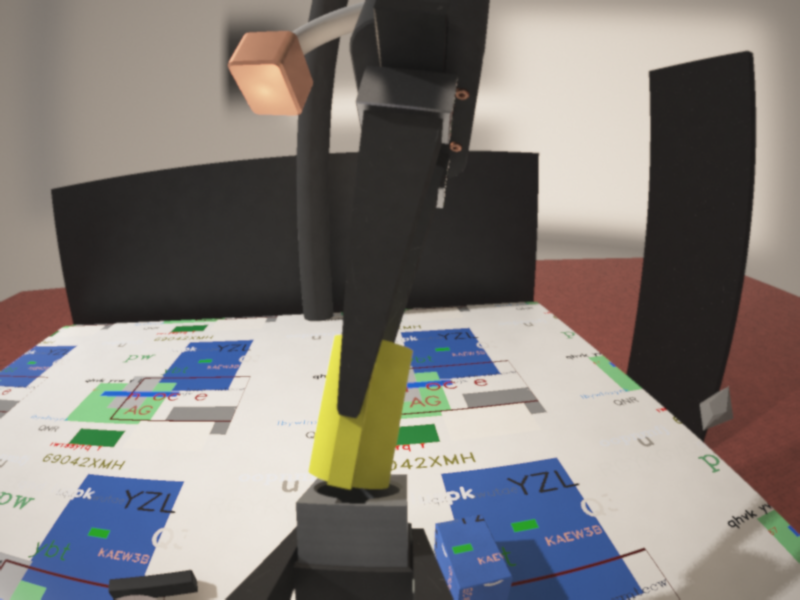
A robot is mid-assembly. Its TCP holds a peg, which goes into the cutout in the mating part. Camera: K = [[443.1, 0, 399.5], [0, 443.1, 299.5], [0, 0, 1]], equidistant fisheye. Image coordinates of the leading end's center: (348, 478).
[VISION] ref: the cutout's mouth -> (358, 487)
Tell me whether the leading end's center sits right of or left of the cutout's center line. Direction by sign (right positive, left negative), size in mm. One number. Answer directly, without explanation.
-3.0
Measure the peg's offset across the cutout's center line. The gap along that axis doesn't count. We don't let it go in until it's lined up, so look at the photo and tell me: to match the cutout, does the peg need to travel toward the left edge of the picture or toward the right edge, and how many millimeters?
Toward the right edge, 3.0 mm
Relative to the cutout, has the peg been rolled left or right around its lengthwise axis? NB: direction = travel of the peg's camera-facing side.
Left
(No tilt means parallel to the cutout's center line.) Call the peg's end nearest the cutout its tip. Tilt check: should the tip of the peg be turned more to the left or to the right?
right
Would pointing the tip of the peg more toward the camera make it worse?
Yes
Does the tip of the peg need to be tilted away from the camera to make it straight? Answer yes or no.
yes
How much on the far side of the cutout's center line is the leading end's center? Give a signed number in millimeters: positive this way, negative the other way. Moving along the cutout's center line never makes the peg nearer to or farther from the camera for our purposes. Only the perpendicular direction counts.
+0.4
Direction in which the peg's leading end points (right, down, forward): [-0.18, 0.95, -0.25]
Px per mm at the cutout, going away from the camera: 0.8
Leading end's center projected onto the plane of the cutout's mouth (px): (348, 487)
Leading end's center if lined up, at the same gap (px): (358, 479)
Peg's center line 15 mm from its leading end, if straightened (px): (347, 432)
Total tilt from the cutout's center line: 12 degrees
